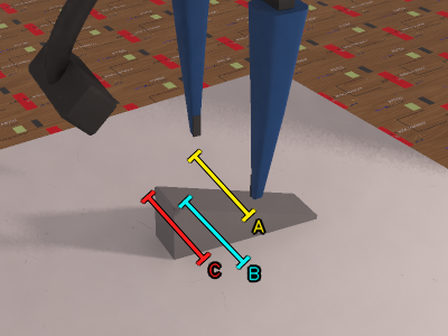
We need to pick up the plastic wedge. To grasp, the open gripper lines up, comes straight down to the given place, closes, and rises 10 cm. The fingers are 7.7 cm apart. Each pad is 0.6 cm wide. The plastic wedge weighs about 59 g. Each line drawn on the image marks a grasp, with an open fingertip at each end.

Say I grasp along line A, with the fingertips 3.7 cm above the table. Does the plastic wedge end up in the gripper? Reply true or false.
false
